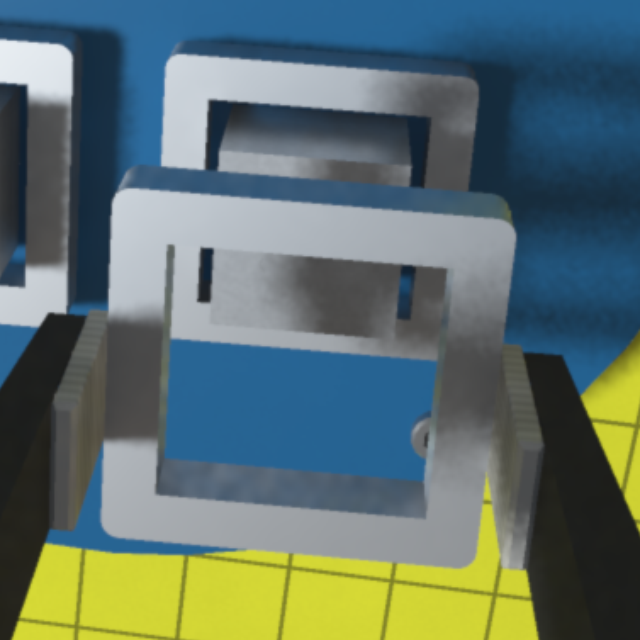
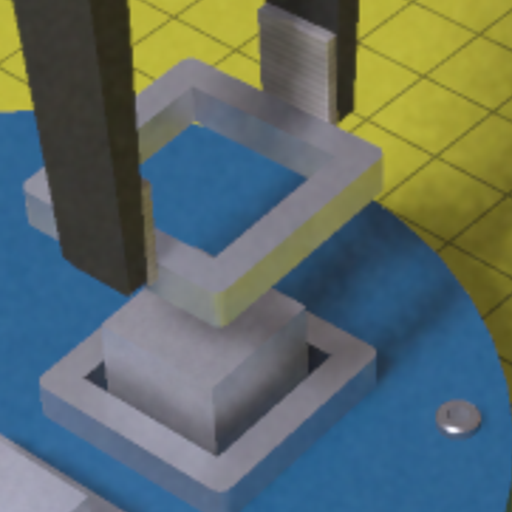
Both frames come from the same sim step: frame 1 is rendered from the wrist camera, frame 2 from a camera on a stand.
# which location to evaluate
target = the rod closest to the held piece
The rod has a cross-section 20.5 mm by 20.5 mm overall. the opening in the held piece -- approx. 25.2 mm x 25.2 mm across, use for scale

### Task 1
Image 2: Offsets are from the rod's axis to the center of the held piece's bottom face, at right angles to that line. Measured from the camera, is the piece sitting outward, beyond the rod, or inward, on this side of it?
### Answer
Inward

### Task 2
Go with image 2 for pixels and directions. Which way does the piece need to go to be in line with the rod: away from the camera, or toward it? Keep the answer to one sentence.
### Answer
It needs to go away from the camera.

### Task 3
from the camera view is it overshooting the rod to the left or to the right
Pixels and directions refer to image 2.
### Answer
to the right

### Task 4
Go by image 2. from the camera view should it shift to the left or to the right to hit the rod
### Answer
to the left
